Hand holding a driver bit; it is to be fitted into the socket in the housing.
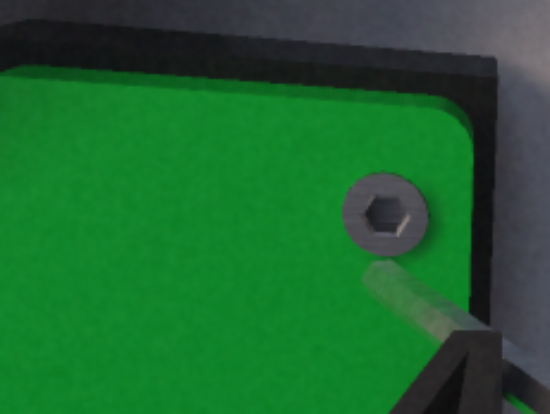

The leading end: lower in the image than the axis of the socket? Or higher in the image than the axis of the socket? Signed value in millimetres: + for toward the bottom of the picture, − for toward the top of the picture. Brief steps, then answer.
Leading end at [380, 277], socket at [385, 215]
Gap along the axis ≈ 16.7 mm
Pushed straight in, it lands at [391, 238]
Its miss has a component of 22.6 px toward the bottom of the picture
Scale that way ≈ 8.23 px/mm
Offset = 22.6 / 8.23 = 2.7 mm
Final answer: 2.7
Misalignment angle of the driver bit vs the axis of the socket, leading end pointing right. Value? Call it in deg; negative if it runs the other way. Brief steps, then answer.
Leading end at [380, 277]
30 mm back along its center line: [513, 374]
If it were straight, that would be at [349, 379]
The difference has a component of 160.2 px right
At about 11.89 px/mm, that's 160.2 / 11.89 = 13.5 mm
Its back end leans asin(13.5 / 30) = 27° that way, so its leading end points left
Final answer: -27
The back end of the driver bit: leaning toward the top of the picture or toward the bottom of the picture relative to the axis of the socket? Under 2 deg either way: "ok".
down
